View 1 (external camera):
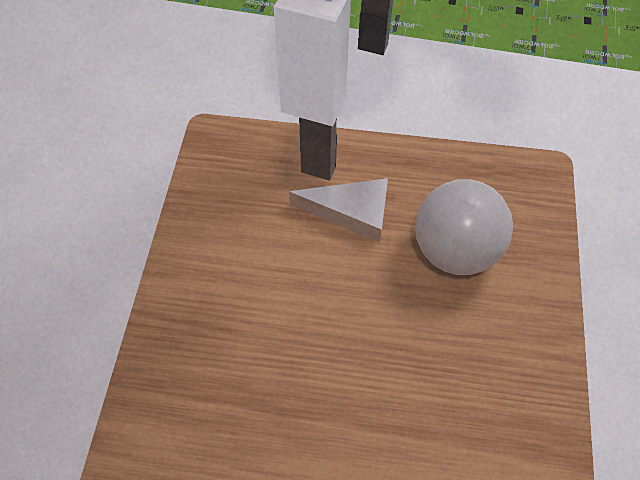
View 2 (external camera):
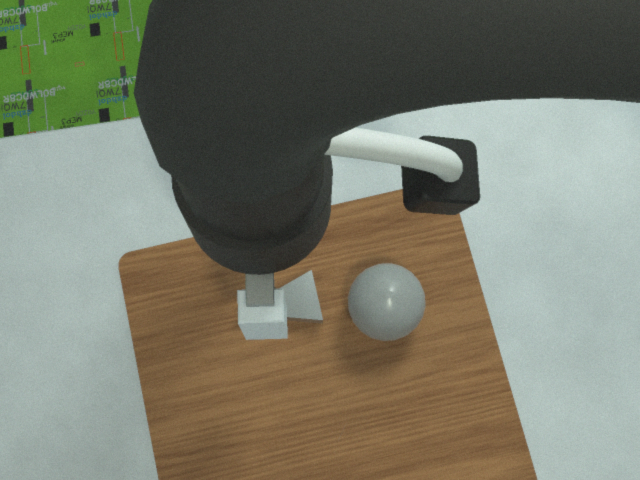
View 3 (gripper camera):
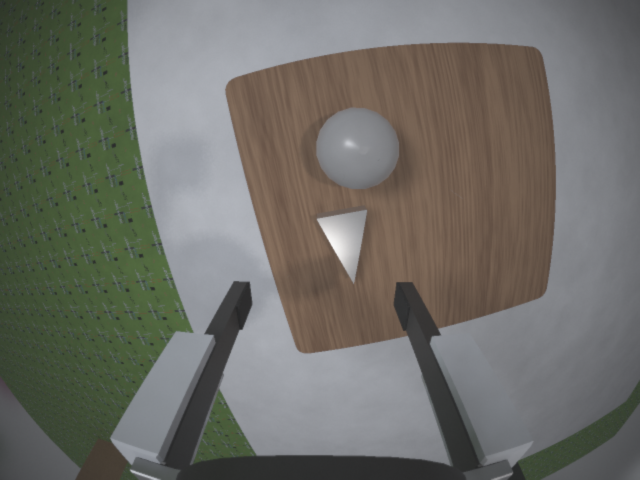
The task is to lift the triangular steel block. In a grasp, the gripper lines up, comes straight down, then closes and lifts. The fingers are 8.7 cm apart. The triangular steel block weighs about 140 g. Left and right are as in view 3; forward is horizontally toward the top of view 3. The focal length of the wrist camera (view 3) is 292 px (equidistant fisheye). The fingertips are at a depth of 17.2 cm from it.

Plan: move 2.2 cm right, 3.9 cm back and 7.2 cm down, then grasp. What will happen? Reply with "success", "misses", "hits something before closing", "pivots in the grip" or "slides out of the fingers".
misses

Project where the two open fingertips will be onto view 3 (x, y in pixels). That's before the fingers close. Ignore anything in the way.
[298, 290] and [396, 290]
